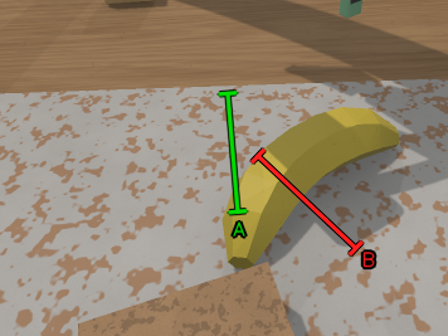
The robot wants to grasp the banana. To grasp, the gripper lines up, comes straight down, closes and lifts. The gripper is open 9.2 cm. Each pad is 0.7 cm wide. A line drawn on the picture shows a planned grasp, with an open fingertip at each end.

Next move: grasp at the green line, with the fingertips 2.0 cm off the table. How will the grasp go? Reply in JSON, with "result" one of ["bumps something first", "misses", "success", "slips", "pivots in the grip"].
{"result": "bumps something first"}
